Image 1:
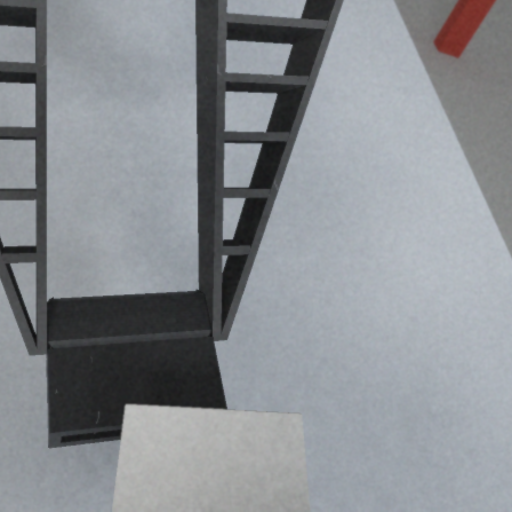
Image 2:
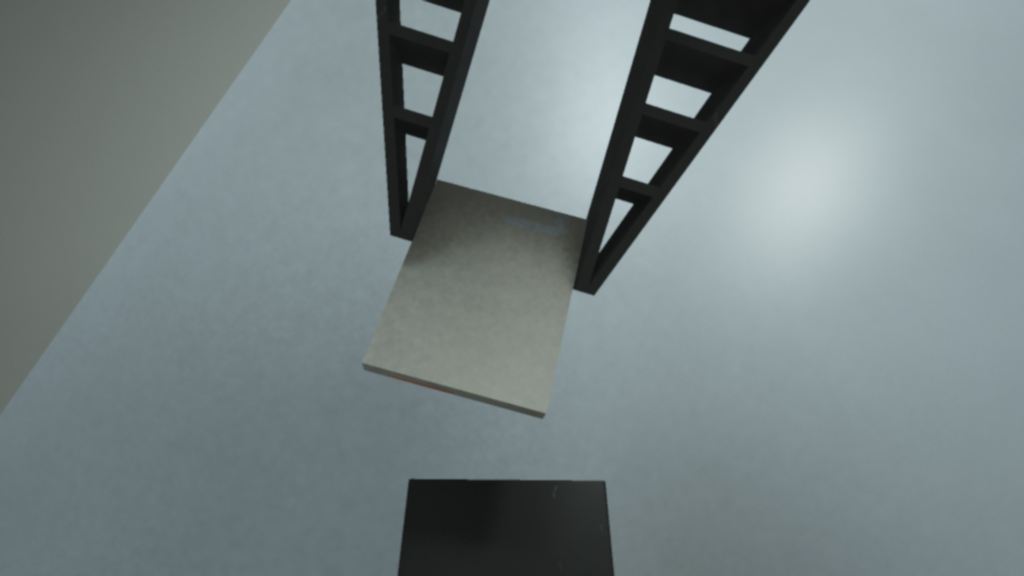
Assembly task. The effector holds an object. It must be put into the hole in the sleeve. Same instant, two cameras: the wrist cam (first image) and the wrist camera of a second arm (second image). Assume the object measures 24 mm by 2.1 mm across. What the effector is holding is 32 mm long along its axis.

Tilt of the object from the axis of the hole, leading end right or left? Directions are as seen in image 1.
Right

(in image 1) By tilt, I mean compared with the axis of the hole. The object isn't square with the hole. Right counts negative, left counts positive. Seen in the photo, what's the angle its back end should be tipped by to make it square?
-12°

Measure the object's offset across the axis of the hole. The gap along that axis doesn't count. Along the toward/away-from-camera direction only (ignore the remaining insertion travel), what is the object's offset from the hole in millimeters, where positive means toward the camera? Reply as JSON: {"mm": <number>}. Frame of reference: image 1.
{"mm": 18.0}

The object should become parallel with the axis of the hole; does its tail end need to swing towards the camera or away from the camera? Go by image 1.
Away

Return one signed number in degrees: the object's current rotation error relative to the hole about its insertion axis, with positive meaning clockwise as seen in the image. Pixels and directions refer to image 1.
-7

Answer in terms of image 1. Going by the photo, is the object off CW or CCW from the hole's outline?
It's off 7° CCW.

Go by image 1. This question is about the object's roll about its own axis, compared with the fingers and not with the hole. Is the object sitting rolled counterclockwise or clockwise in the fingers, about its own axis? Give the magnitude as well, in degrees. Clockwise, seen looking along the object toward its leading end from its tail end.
4° clockwise

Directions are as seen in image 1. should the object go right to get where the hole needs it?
no
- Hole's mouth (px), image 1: [140, 430]
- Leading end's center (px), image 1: [213, 411]
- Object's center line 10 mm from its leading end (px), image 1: [212, 486]
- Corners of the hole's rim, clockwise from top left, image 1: [61, 436], [215, 418], [212, 425], [60, 443]
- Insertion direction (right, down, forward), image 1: [-0.19, -0.76, 0.62]
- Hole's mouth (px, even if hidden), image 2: [507, 487]
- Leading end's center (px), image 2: [453, 392]
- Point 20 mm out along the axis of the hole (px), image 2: [508, 368]
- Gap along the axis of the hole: 5.5 mm
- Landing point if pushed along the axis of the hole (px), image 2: [449, 433]
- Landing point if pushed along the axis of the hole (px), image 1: [206, 373]

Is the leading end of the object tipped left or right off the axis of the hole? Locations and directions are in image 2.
Left

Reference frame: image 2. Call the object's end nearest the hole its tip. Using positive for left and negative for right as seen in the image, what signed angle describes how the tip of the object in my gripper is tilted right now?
13°

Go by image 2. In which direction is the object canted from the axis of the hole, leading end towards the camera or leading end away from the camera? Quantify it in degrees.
6° away

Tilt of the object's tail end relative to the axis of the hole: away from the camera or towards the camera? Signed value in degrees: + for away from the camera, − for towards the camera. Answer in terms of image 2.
-6
